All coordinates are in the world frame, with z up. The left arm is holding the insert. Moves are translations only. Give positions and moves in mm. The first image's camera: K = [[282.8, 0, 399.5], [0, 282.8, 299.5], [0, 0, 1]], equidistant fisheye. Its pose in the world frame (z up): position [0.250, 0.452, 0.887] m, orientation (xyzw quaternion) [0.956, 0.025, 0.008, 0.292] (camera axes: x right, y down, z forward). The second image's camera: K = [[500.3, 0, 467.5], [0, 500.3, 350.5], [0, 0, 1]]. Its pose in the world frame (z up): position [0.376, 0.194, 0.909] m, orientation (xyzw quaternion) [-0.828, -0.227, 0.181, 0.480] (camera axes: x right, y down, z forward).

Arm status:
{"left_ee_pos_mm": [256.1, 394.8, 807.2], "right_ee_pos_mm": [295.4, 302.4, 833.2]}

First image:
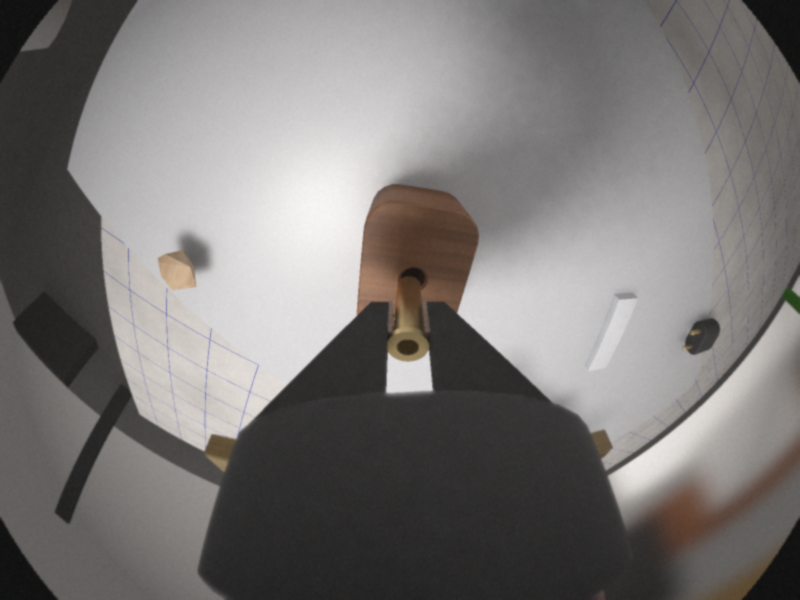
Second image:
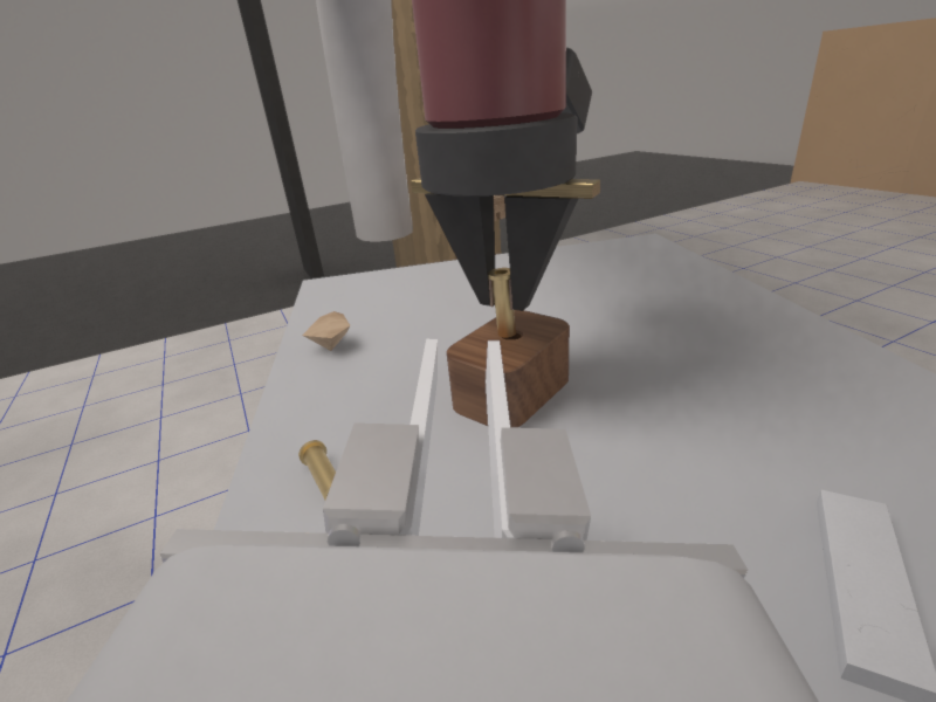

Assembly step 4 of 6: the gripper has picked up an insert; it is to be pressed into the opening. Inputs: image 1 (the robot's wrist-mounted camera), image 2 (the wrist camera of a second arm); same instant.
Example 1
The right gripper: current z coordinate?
833.2
